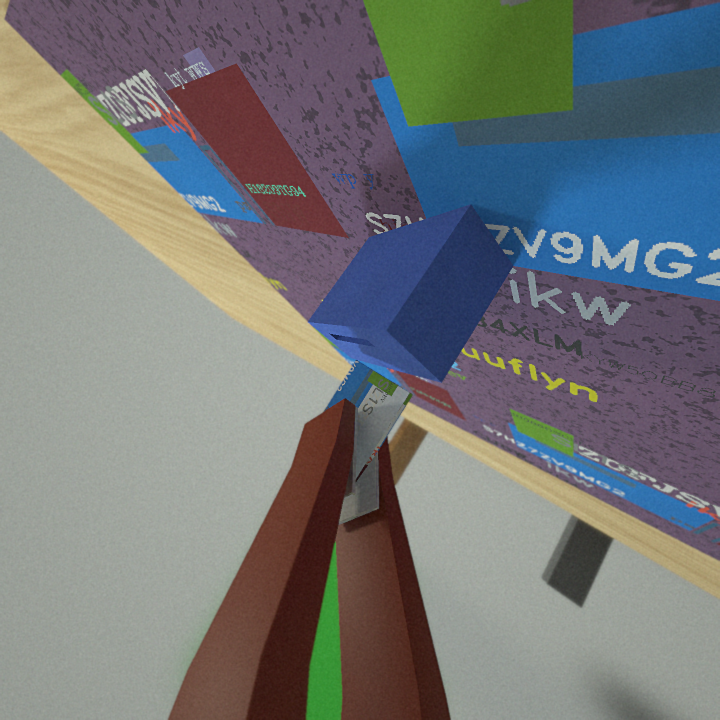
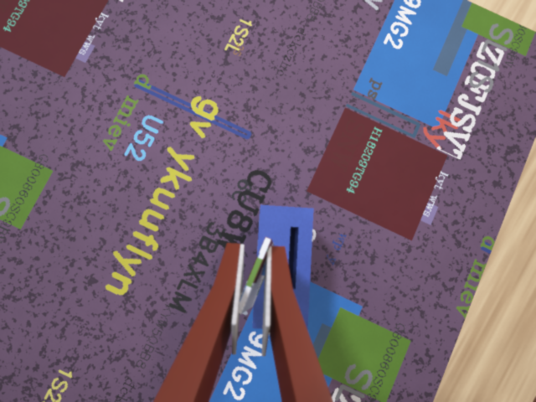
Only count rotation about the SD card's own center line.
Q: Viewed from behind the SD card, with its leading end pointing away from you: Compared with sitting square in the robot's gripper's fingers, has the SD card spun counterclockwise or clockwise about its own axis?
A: clockwise
